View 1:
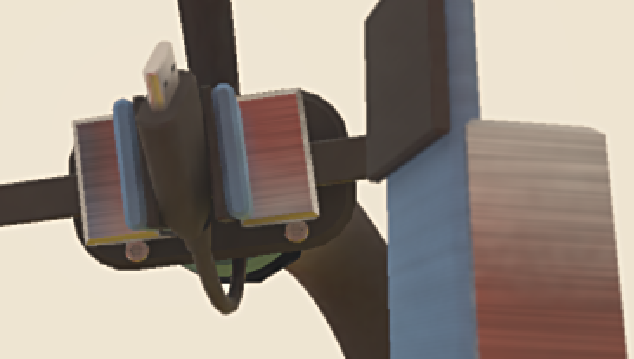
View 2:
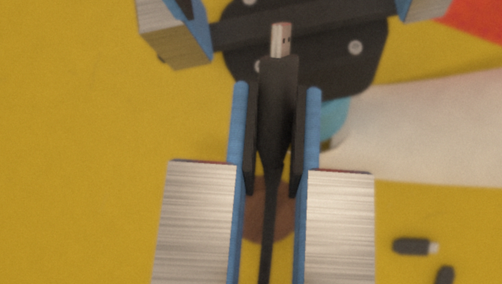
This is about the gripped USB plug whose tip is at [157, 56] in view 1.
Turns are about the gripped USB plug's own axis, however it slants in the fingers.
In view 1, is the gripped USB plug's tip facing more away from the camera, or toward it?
toward
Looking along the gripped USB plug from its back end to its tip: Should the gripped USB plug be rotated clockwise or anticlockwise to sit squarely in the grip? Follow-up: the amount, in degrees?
18° clockwise
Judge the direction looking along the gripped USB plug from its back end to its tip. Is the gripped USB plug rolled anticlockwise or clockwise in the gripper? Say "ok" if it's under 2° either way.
anticlockwise
